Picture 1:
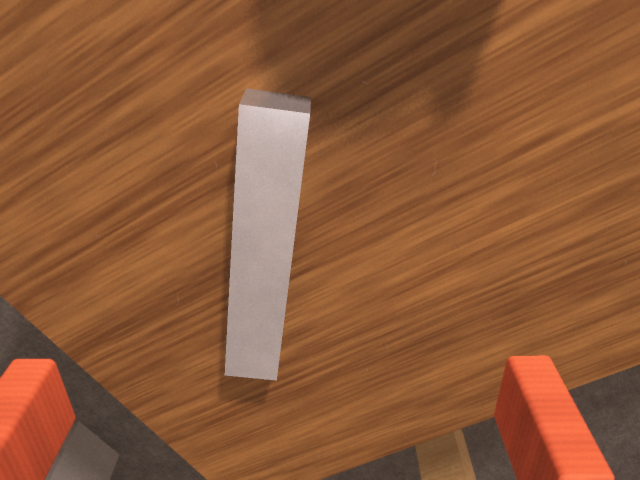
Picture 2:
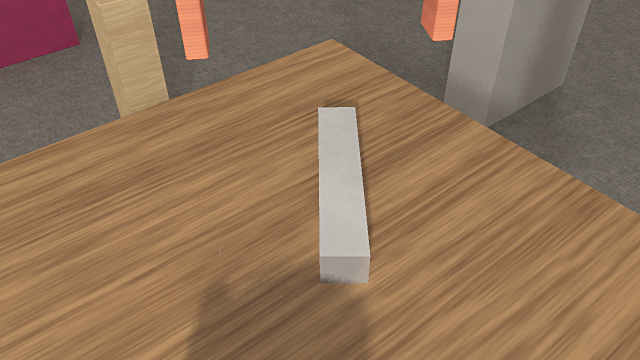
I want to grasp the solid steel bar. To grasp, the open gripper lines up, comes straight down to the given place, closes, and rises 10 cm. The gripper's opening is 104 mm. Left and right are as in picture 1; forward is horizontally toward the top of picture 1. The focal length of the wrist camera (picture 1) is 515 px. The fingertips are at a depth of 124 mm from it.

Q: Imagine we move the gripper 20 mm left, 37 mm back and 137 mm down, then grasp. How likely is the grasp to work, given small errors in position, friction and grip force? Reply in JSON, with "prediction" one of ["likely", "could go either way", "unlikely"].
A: {"prediction": "likely"}
